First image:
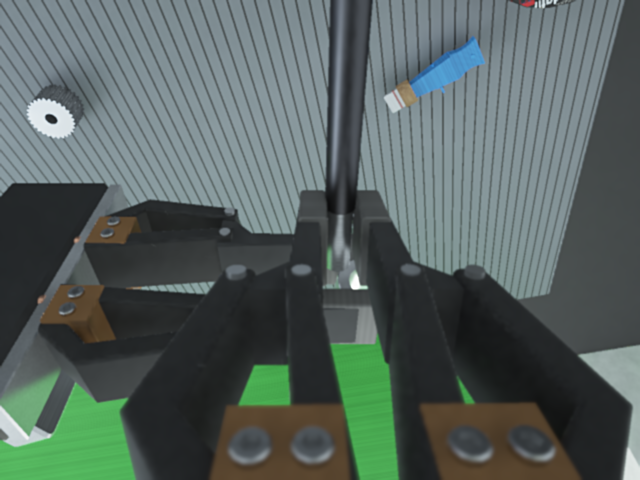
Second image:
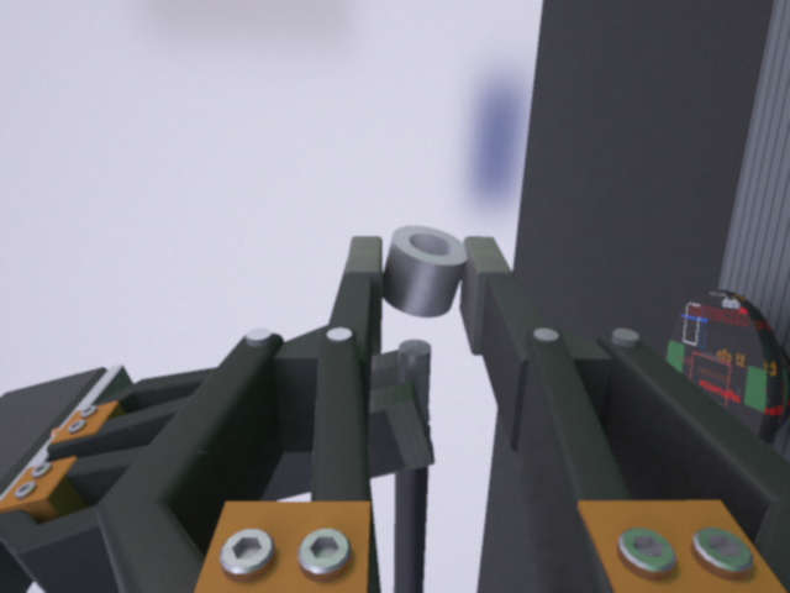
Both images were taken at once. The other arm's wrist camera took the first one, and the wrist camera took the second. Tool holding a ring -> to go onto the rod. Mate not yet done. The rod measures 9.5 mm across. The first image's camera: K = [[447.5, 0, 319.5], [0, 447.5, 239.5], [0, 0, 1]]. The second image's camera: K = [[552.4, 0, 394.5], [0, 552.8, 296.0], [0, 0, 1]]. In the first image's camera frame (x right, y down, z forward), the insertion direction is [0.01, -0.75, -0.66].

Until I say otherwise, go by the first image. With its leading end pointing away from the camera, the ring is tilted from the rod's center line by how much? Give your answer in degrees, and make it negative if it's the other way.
-11
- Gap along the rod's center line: 10.8 mm
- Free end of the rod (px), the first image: (337, 263)
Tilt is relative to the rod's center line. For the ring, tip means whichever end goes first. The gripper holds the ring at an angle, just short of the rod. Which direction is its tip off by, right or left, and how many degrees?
Right, 9 degrees
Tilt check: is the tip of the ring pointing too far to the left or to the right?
right
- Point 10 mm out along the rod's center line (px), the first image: (336, 280)
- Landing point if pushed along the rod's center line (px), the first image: (366, 262)
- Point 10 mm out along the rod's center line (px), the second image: (415, 316)
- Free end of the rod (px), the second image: (415, 347)
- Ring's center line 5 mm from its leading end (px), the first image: (361, 287)
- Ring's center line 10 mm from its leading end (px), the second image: (424, 267)
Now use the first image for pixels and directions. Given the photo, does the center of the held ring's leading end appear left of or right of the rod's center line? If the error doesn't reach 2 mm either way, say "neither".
Right
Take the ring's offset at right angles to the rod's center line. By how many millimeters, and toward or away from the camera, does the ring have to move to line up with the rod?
1.9 mm toward the camera.
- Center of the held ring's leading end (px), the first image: (364, 281)
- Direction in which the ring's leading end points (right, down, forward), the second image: [-0.22, 0.82, 0.53]
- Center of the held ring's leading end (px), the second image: (415, 296)
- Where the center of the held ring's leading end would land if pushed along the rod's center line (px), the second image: (414, 328)
